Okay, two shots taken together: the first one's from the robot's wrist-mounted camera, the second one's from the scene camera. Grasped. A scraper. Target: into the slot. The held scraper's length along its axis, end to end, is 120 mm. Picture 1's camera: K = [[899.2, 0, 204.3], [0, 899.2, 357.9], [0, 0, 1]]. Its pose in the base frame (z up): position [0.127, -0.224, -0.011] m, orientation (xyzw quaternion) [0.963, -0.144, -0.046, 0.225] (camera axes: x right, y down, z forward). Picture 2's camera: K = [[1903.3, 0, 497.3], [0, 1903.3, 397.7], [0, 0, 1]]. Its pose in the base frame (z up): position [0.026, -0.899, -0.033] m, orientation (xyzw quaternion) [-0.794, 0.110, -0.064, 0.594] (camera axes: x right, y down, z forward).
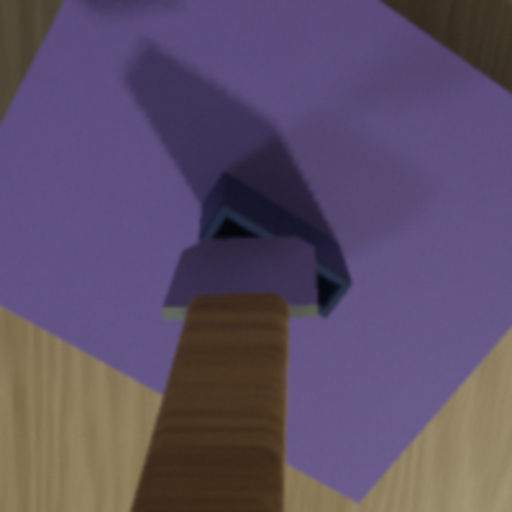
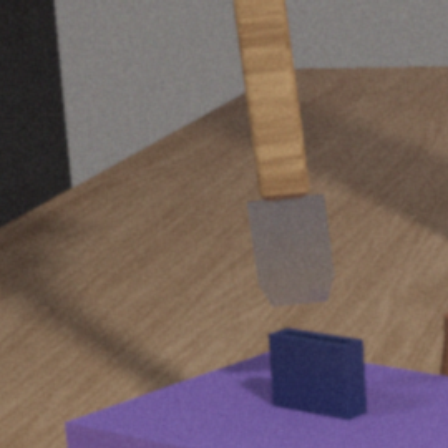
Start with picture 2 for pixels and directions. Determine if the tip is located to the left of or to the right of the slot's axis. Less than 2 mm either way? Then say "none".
left
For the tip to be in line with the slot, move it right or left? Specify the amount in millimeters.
right, 4.5 mm
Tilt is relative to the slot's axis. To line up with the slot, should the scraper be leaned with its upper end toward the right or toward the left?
Its upper end should be leaned toward the right.
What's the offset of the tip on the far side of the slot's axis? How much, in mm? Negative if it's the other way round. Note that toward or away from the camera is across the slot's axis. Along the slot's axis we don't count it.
8.9
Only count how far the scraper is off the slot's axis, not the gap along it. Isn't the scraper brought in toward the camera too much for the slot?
No
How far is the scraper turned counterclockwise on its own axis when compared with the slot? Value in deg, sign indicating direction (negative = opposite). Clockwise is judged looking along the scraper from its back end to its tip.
35
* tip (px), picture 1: (250, 240)
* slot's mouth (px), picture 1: (276, 263)
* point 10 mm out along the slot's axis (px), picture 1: (278, 280)
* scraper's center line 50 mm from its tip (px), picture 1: (233, 350)
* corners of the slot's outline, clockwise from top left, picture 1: (226, 217), (339, 286), (324, 307), (211, 238)
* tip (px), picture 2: (299, 303)
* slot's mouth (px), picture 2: (315, 336)
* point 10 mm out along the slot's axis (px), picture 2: (313, 307)
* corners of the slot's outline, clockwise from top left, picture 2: (276, 333), (287, 329), (354, 339), (343, 343)
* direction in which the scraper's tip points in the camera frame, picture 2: [0.10, 0.95, 0.28]
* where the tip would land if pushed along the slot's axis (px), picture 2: (301, 330)
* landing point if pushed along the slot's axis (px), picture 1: (249, 226)
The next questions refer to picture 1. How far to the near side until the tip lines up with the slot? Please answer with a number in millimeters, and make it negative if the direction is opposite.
-8.8
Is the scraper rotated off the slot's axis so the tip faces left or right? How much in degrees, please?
right, 4 degrees
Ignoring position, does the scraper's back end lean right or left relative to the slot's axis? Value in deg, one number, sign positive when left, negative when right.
4
